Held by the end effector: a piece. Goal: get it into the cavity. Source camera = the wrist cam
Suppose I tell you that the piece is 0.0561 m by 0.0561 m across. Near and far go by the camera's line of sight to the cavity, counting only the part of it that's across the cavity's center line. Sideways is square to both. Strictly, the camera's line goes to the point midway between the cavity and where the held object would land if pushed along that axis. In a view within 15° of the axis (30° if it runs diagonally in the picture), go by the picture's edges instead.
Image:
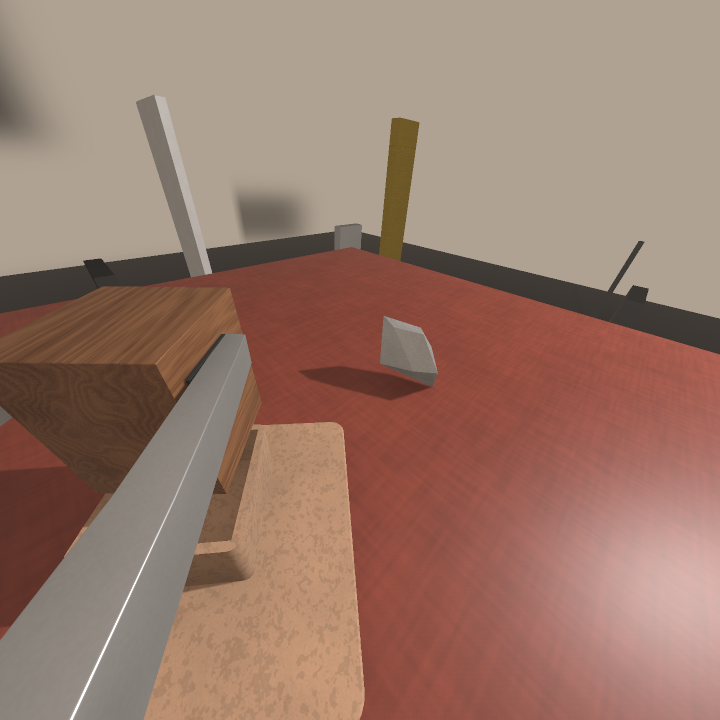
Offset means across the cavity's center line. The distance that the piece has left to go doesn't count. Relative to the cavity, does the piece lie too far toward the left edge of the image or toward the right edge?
It lies too far toward the right edge.
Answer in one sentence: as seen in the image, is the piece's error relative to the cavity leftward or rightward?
Its error is rightward.
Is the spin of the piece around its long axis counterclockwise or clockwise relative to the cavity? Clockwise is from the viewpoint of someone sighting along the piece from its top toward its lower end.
clockwise
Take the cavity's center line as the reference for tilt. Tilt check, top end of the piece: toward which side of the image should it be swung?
Right
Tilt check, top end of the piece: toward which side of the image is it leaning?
Left
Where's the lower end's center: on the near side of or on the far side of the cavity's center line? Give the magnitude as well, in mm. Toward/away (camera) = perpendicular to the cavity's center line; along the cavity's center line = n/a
11.1 mm to the far side
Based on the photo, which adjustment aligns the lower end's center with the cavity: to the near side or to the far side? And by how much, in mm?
11.1 mm to the near side
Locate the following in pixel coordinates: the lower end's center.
(193,440)
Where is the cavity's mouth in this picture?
(185,479)
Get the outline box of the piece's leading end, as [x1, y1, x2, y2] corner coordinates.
[98, 401, 261, 494]
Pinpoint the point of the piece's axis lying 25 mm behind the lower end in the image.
(174,407)
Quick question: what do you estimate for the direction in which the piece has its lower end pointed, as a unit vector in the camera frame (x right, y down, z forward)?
[-0.01, 0.80, 0.60]
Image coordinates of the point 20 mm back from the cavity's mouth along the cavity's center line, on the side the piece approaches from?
(170,455)
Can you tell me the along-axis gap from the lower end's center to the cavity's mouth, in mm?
10.5
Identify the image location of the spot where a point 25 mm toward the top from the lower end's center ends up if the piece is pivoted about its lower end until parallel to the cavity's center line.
(176,406)
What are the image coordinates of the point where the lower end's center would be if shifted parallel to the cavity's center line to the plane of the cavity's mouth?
(199,453)
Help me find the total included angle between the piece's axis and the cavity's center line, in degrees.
2
